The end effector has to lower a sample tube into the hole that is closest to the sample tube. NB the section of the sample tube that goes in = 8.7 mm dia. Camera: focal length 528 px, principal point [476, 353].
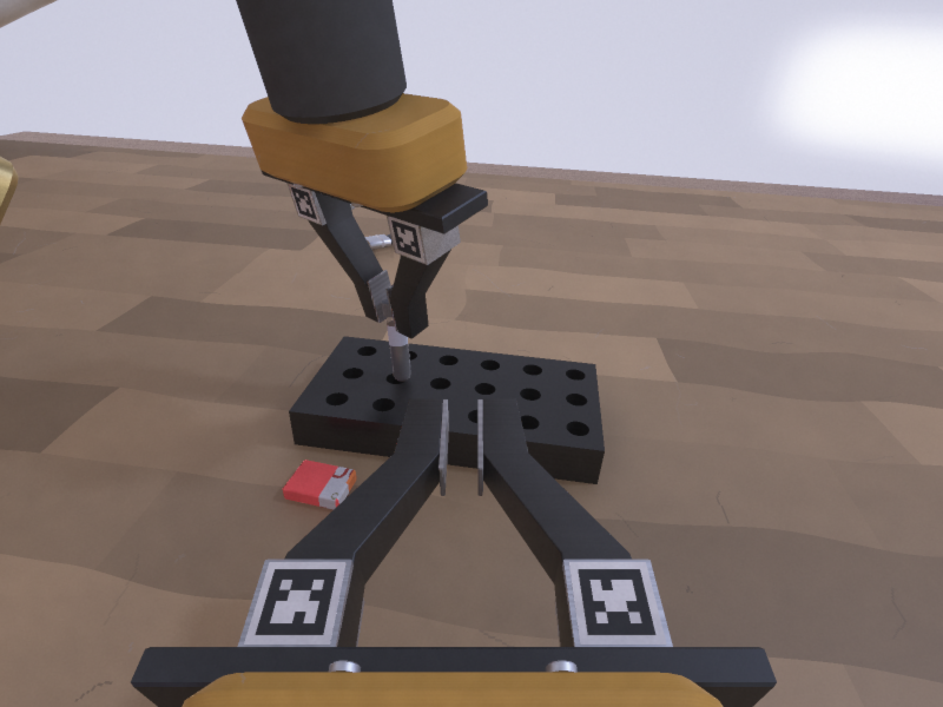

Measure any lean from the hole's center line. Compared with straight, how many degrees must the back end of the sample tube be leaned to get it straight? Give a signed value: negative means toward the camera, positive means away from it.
-8.1°

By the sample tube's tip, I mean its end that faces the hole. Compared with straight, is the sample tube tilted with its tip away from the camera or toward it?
It's tilted with its tip toward the camera.

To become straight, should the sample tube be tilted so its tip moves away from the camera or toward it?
It should be tilted so its tip moves away from the camera.

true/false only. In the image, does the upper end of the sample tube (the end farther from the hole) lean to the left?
true

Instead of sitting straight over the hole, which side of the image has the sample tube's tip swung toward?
Right

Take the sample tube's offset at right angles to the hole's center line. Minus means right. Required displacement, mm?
3.2 mm

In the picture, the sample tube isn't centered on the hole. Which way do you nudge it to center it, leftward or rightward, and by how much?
Leftward, 3.2 mm

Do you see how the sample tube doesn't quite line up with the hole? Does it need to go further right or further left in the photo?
It needs to go further left.

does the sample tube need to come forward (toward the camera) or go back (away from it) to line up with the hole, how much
back, 2.6 mm
